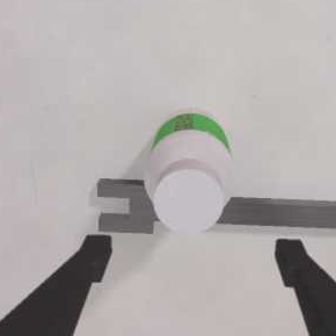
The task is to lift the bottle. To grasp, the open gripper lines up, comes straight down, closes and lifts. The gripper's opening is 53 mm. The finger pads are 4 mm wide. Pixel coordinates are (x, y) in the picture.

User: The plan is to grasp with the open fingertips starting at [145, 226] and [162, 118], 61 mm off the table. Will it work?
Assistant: No
